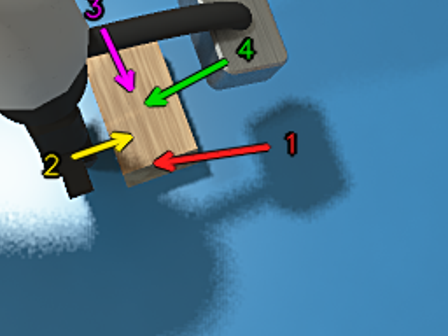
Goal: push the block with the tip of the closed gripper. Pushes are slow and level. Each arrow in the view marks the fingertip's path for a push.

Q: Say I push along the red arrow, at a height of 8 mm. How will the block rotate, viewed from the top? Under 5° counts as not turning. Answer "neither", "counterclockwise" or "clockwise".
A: clockwise
